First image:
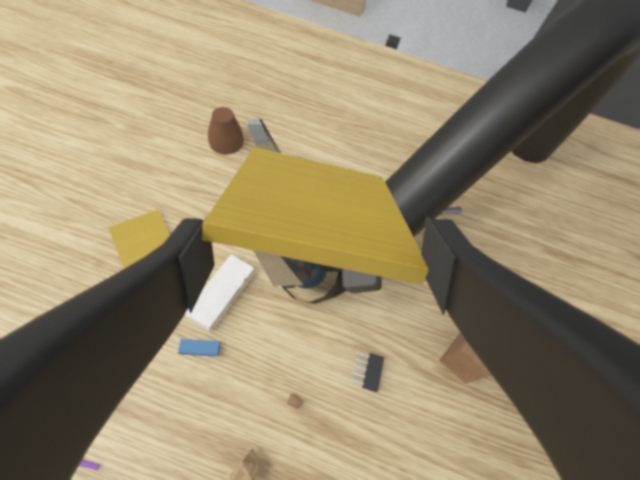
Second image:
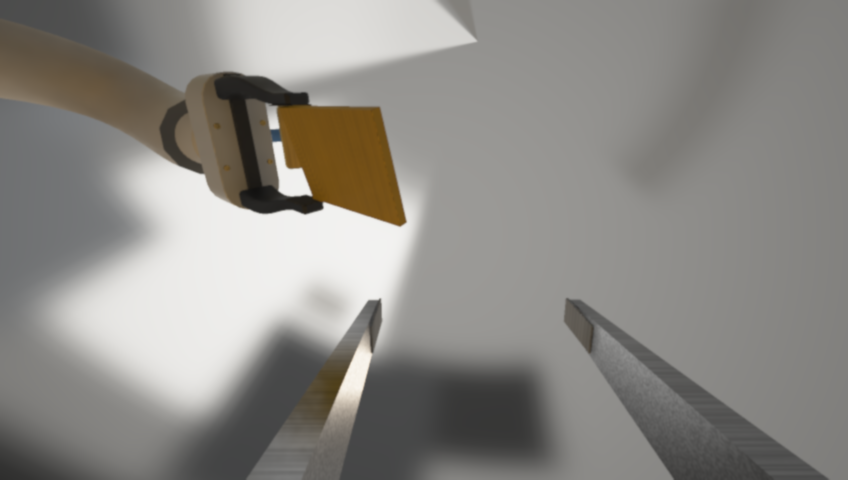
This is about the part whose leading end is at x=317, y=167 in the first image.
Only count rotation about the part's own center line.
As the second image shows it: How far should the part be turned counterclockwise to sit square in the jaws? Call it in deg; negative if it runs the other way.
-13
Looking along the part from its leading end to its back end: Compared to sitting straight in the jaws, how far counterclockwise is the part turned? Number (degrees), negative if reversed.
13
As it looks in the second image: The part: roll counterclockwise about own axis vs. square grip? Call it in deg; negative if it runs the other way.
13
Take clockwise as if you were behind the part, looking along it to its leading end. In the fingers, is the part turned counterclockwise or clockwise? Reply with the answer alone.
Clockwise
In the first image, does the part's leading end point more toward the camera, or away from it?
Away
